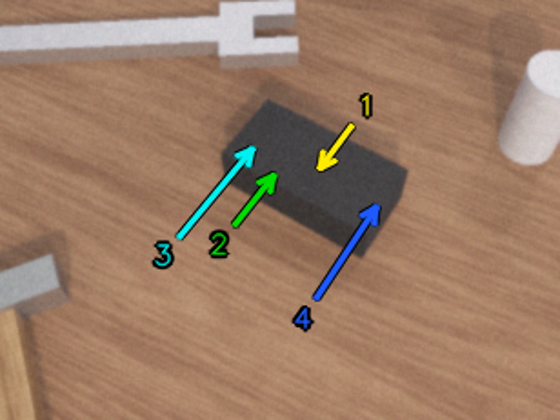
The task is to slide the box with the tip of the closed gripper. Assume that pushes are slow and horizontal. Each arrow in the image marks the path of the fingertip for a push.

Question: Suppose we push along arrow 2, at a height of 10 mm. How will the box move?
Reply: It slides, and turns clockwise by about 30° (seen from above).

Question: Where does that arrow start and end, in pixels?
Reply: From (235, 224) to (273, 175)
